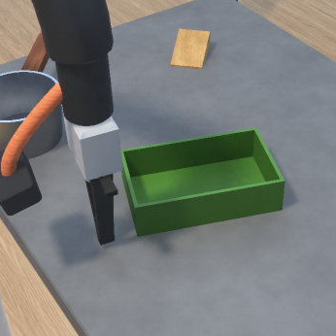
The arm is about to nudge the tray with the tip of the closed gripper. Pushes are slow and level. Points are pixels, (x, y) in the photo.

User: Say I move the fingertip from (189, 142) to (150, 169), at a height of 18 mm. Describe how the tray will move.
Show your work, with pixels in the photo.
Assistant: In the photo, it goes mostly left.
The center of mass is at (199, 184).
The push's line passes above the center of mass.
Pushing left, above the center of mass, turns it counterclockwise.
Answer: It slides, and turns counterclockwise by about 15° (seen from above).
